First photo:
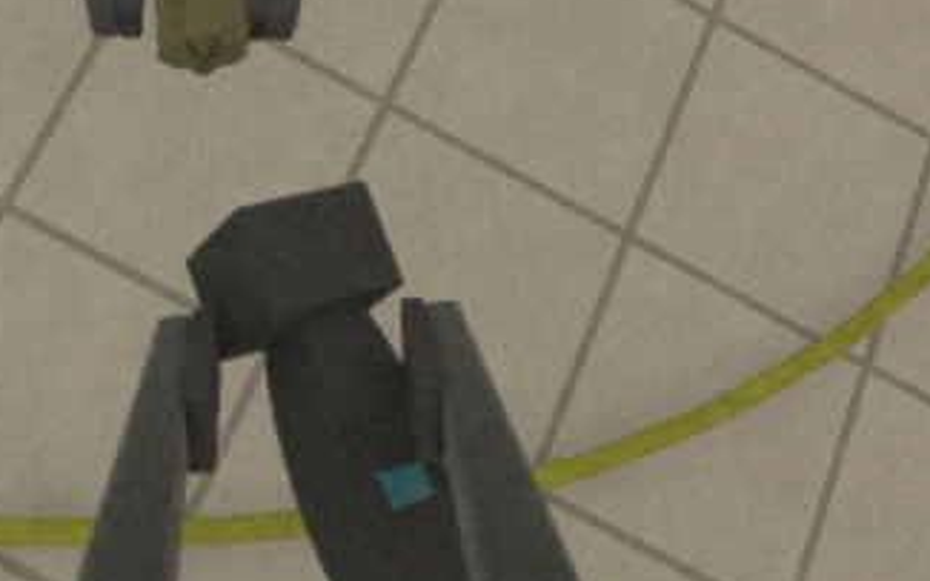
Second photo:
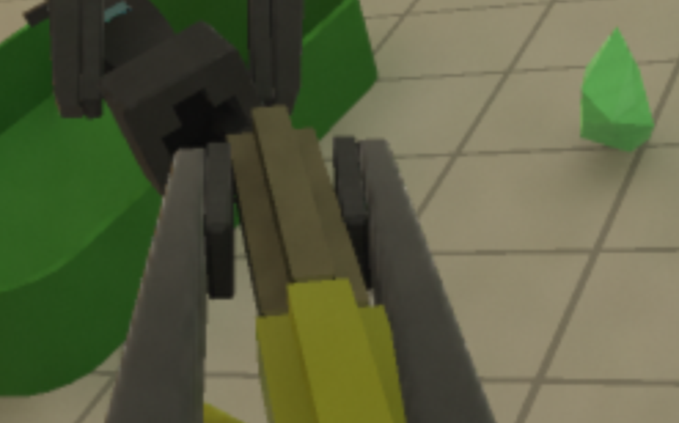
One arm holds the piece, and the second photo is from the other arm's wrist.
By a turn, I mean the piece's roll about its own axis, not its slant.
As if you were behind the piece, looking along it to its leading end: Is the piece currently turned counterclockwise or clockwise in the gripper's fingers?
clockwise

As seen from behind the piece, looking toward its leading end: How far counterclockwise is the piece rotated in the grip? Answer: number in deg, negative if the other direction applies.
-25
